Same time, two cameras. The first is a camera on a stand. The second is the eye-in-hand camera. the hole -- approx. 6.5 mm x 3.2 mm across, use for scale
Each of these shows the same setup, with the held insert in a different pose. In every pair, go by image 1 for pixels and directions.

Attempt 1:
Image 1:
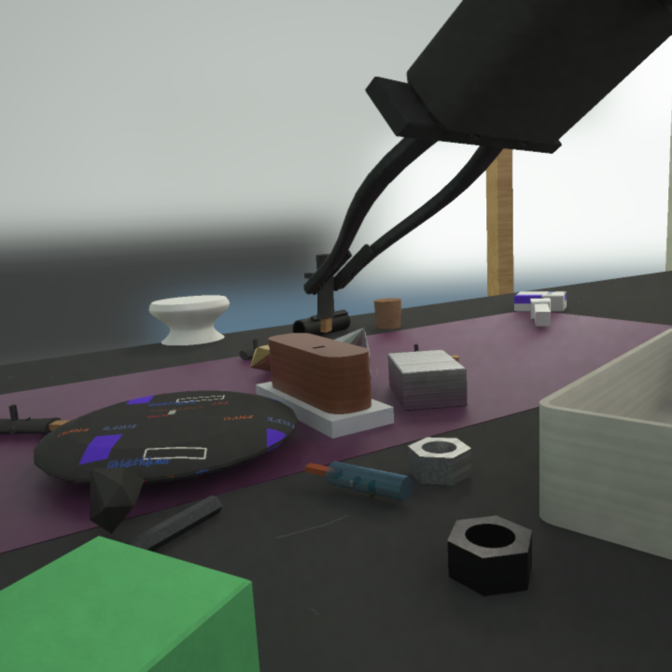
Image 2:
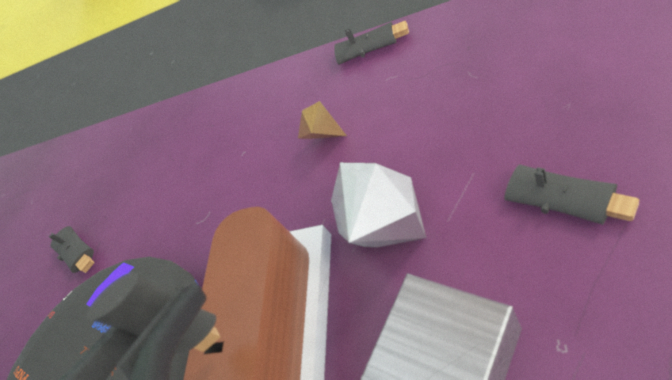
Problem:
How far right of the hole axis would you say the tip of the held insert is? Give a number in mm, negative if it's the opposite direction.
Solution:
3.9
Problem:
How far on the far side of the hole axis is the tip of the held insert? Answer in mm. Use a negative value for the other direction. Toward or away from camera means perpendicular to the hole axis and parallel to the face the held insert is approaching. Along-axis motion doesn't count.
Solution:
1.6
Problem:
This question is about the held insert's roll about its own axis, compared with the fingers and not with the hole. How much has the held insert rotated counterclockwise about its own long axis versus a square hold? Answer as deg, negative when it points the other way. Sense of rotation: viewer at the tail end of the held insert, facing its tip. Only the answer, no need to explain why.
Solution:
19
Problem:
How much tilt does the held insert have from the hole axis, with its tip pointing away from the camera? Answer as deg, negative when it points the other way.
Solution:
1
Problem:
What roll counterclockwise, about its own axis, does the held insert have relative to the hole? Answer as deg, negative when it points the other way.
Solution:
36

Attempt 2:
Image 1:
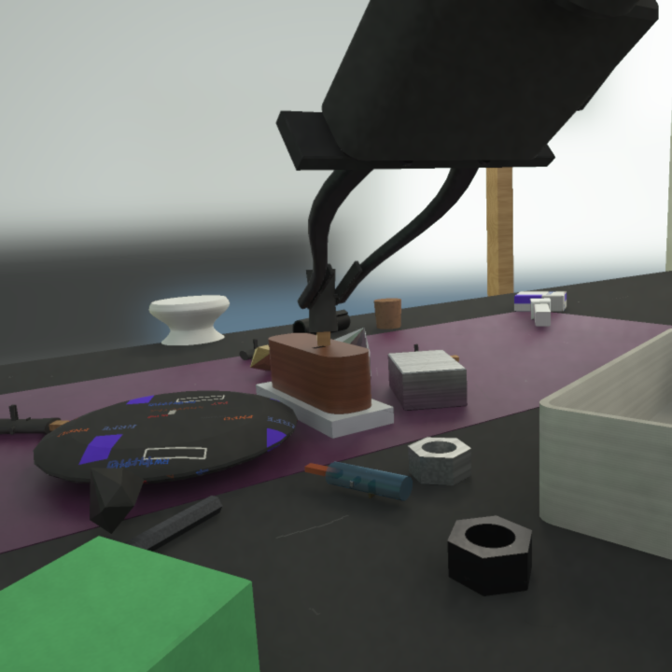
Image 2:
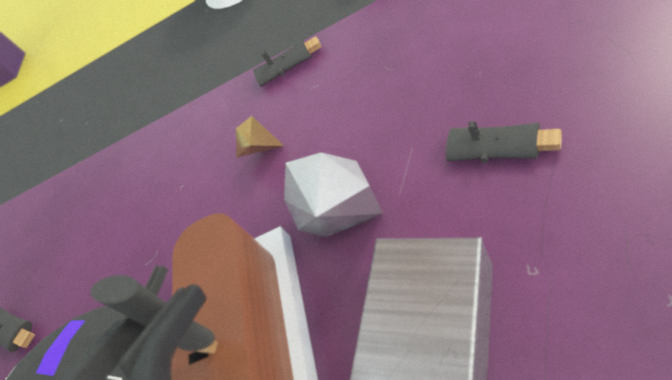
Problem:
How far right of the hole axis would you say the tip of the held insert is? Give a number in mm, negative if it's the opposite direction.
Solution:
2.5
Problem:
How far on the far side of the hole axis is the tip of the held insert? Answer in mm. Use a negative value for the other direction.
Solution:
2.4
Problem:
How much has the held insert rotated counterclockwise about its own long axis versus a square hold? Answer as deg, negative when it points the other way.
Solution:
-26
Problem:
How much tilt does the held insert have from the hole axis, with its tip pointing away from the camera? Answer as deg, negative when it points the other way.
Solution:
-3
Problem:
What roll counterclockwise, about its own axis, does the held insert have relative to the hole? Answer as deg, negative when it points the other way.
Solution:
-26

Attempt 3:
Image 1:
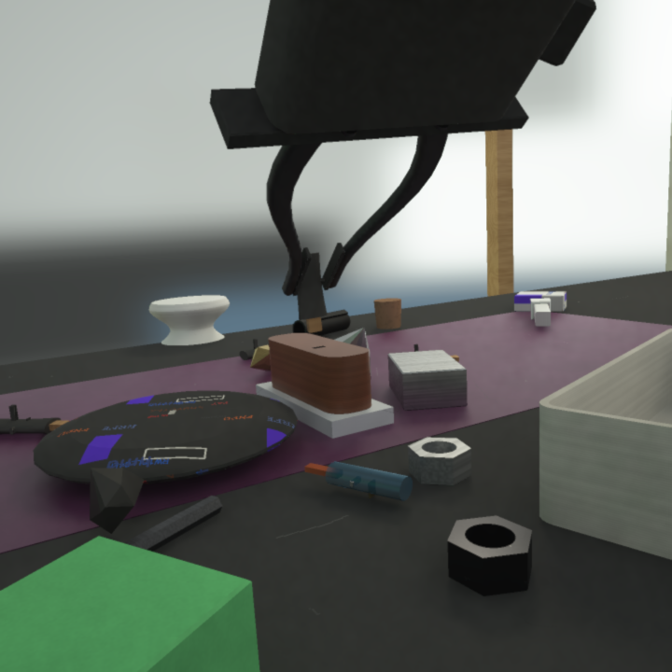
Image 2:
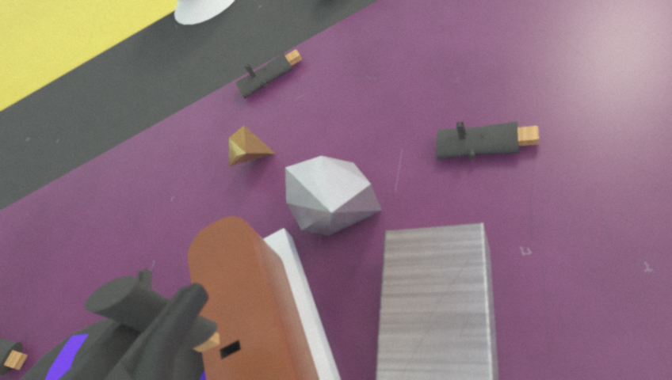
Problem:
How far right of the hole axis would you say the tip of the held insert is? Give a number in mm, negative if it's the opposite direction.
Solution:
-1.3
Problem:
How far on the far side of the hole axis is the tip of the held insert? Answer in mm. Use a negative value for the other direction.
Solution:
-0.8
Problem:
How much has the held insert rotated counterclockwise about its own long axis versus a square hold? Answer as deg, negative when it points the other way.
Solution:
-3
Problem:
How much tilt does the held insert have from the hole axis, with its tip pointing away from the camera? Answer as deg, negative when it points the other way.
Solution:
1
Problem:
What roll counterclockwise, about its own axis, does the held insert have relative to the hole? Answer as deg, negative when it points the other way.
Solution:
-8
